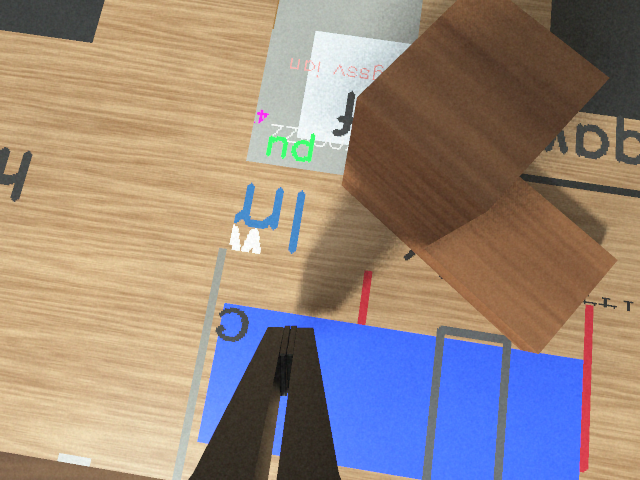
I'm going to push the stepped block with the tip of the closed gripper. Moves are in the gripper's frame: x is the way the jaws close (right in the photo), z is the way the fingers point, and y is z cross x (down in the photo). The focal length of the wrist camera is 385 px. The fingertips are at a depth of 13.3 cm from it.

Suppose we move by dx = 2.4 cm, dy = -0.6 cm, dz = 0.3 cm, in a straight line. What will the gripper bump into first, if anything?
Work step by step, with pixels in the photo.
Path of the gripper's tip: [291, 343] to [359, 325]
Height above the table: 1.7 cm to 1.7 cm
Nothing is in the way.
Answer: Nothing
